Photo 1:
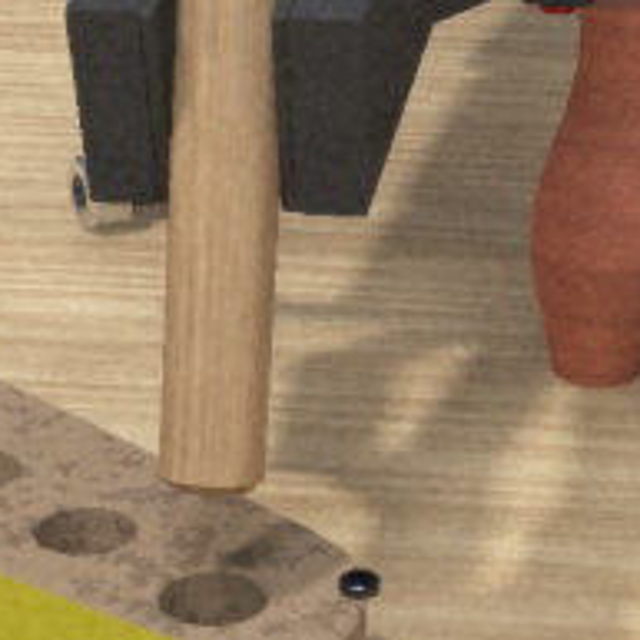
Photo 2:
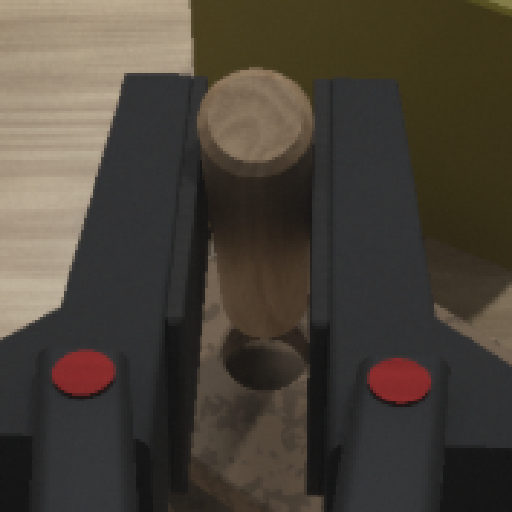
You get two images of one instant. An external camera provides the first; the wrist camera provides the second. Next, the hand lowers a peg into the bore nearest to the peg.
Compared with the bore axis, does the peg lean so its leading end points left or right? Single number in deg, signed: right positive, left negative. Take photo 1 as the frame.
-4
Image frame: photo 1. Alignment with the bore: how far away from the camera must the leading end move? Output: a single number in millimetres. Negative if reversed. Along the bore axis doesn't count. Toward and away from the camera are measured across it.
-0.2
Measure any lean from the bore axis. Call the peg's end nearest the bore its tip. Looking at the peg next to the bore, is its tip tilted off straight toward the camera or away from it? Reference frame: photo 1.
Its tip is tilted off toward the camera.
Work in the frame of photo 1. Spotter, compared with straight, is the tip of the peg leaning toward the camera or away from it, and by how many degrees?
Toward the camera, 17°
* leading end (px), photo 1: [211, 486]
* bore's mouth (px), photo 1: [213, 595]
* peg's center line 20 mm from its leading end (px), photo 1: [221, 271]
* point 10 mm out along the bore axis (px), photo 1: [210, 504]
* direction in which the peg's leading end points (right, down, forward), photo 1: [-0.05, 0.96, 0.27]
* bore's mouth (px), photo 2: [265, 350]
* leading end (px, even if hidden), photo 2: [265, 297]
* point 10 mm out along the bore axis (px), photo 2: [265, 304]
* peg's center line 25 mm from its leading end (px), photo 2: [261, 228]
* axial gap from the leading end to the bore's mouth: 11.8 mm
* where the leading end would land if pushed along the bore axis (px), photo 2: [265, 352]
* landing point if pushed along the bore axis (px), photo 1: [213, 594]
